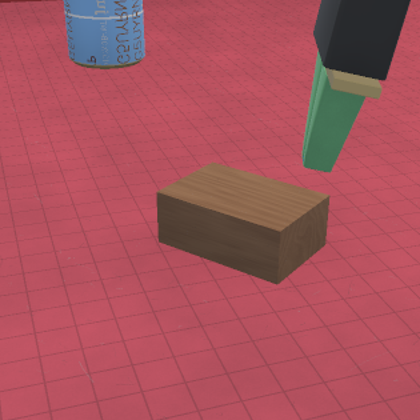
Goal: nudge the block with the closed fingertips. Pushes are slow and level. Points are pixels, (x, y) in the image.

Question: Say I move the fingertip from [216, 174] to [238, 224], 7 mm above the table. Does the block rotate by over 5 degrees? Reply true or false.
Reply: true
